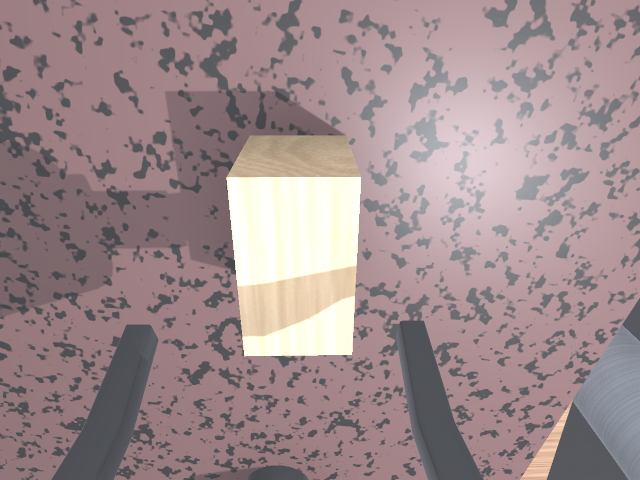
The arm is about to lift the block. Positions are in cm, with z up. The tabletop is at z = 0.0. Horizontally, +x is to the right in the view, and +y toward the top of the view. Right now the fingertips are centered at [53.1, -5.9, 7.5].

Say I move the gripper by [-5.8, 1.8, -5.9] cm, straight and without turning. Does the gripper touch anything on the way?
Yes

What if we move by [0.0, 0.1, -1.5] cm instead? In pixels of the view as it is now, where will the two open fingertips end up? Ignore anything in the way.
[170, 299] and [388, 297]

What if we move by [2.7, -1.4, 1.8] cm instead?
[243, 414] and [503, 409]

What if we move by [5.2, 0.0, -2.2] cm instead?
[330, 288] and [535, 285]

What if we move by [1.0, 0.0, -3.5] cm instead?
[214, 270] and [406, 268]
